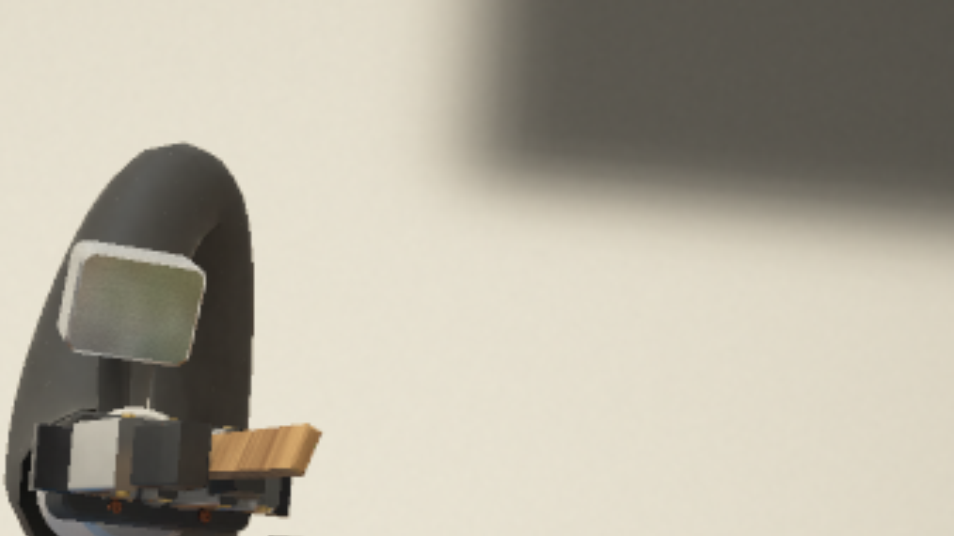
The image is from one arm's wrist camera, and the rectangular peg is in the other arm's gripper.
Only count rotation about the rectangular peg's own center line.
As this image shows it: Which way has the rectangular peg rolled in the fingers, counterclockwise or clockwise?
Clockwise
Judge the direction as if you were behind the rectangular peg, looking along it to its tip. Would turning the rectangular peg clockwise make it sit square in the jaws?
Yes
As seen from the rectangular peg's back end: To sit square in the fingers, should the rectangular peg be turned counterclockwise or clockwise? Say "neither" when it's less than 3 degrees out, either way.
Clockwise
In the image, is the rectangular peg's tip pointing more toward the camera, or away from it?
Toward
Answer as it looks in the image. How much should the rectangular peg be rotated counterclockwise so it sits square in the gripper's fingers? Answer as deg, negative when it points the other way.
20
